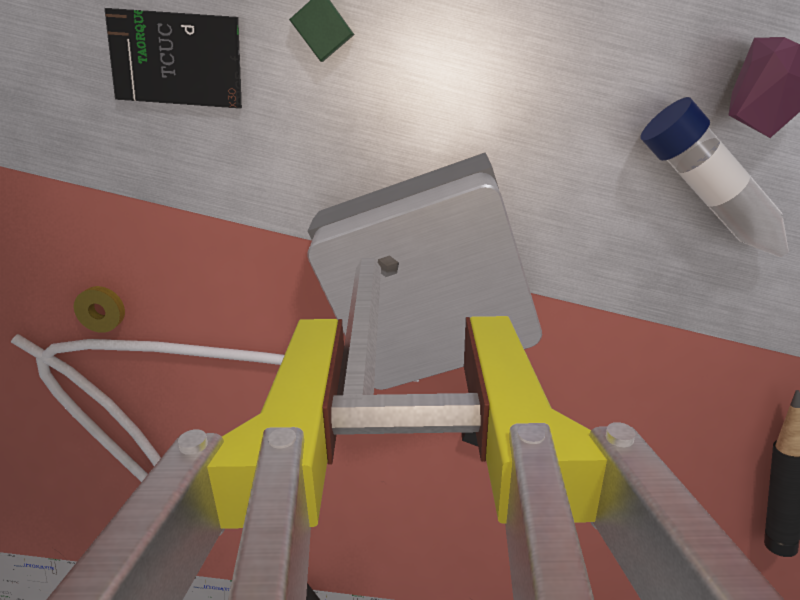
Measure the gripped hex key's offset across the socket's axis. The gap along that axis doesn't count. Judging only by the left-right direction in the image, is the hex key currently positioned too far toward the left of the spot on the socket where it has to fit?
Yes
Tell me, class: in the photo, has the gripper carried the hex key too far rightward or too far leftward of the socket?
It has carried it too far leftward.
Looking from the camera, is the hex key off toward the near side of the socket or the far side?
Near side
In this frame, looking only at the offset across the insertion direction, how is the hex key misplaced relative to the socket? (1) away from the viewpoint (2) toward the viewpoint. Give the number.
2
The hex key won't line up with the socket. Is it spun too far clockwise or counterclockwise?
It's spun 19° too far clockwise.
